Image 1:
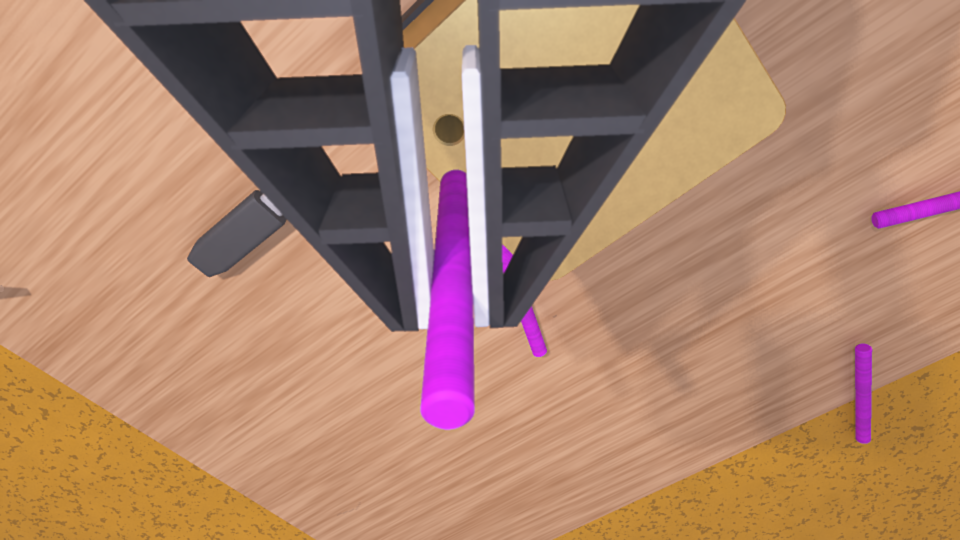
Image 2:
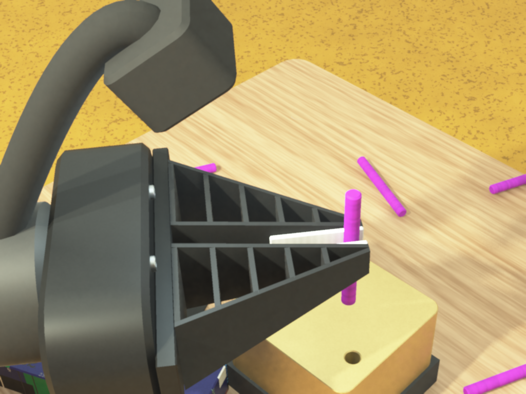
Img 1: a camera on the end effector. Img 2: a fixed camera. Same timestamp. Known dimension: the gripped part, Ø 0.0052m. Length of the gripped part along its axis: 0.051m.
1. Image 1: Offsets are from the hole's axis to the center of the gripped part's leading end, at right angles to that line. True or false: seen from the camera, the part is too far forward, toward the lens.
True
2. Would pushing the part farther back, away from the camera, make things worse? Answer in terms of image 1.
No
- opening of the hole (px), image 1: x=449, y=130
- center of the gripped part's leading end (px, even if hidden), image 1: x=456, y=182
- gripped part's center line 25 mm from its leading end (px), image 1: x=453, y=267
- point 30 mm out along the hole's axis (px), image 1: x=444, y=197
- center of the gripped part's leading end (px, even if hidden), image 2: x=348, y=301
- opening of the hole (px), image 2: x=352, y=357
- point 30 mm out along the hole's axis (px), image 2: x=355, y=303
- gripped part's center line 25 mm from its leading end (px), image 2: x=350, y=250
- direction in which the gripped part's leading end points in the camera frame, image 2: [0.03, 0.76, 0.65]
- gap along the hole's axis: 29.3 mm
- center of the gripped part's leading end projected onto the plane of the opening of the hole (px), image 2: x=345, y=353
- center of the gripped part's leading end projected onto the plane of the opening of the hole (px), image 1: x=458, y=119
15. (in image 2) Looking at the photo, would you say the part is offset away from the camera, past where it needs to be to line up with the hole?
Yes
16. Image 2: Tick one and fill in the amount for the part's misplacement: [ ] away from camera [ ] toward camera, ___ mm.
Away from camera, 1.4 mm
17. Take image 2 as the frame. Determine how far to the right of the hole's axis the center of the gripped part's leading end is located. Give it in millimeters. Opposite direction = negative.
-2.6
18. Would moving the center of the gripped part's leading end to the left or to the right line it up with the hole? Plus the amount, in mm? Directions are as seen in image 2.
right, 2.6 mm
